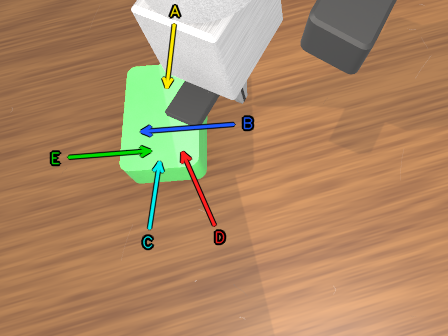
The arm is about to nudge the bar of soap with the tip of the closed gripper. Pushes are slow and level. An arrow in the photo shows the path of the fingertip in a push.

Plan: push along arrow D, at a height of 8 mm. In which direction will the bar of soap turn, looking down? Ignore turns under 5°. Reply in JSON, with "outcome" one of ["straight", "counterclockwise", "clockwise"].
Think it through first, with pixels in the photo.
The push goes from (214, 224) to (182, 153).
In the photo, it goes mostly up.
The center of mass is at (166, 122).
The push's line passes through the center of mass.
Pushing up, through the center of mass, slides it with almost no turn.
Answer: {"outcome": "straight"}
